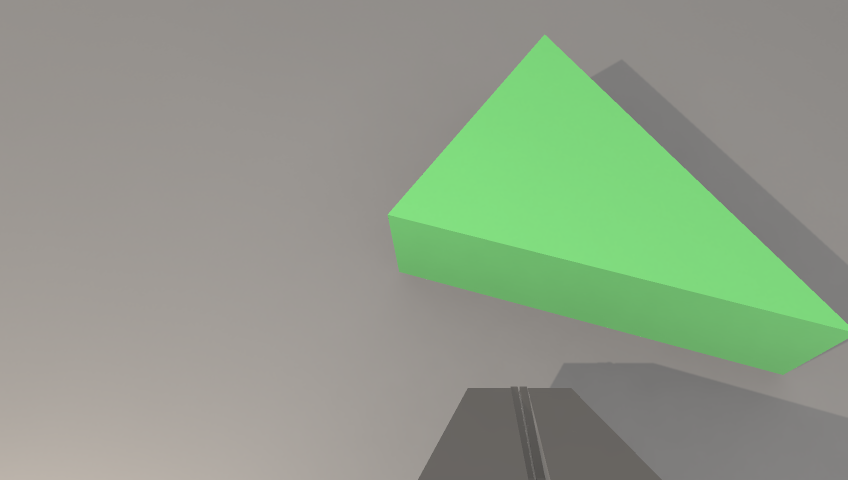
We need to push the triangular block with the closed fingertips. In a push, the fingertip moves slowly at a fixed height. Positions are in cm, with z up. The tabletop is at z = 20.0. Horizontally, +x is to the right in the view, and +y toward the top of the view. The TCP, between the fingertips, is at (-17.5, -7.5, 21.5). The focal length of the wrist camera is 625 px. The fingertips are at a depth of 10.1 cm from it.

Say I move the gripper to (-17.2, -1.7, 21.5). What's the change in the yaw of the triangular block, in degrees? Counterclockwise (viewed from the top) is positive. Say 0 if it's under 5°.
-36

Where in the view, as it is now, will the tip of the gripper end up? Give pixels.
(512, 131)

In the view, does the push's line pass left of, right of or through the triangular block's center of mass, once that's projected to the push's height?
Left of it

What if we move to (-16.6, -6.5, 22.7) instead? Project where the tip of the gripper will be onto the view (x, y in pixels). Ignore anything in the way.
(578, 342)

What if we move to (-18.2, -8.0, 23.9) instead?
(478, 431)
